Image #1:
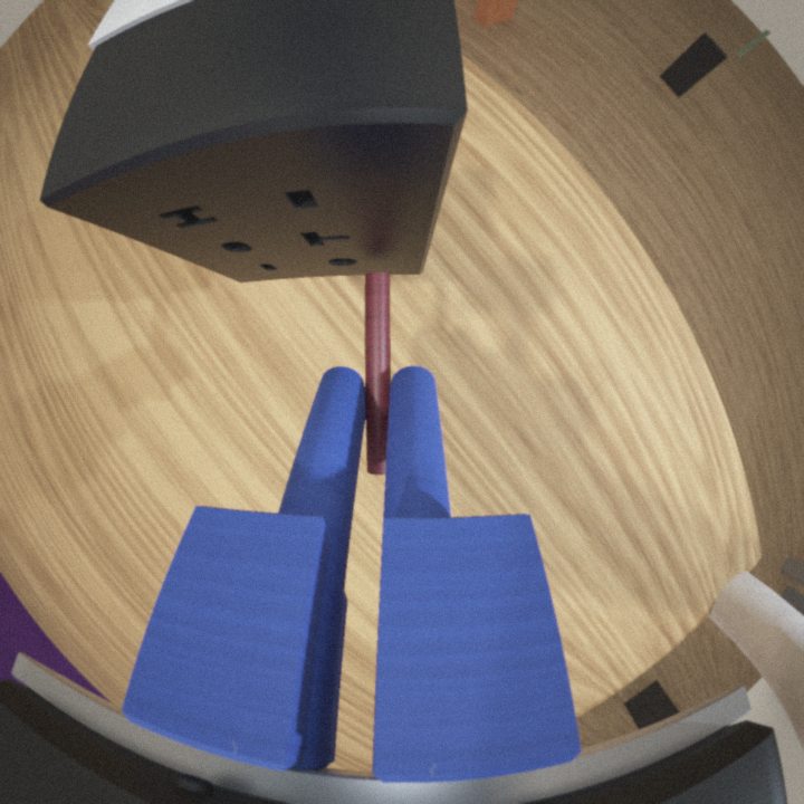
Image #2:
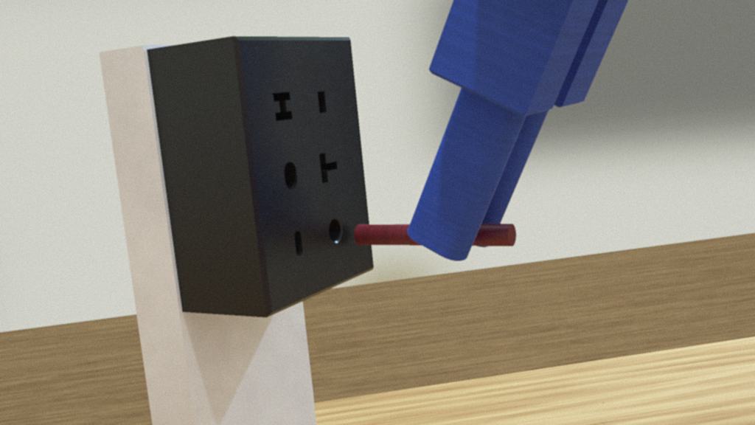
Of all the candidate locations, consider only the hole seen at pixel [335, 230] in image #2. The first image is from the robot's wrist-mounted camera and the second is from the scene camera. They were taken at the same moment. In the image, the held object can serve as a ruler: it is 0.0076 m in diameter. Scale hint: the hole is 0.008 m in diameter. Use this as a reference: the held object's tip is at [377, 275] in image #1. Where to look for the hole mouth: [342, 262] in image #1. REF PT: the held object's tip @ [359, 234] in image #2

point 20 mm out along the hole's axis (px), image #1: [342, 329]
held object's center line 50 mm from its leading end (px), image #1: [378, 441]
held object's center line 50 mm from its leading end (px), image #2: [485, 234]
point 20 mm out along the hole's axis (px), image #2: [384, 230]
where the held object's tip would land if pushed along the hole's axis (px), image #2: [351, 234]
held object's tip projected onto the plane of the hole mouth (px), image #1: [377, 264]

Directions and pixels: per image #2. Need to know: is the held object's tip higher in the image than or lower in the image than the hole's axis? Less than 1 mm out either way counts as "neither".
lower

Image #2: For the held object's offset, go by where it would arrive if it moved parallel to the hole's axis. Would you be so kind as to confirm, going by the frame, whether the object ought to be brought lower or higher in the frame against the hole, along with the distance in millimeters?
Higher, 1 mm

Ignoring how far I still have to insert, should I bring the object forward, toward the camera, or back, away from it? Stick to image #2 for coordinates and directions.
I should bring it forward.

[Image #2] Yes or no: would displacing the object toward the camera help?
Yes
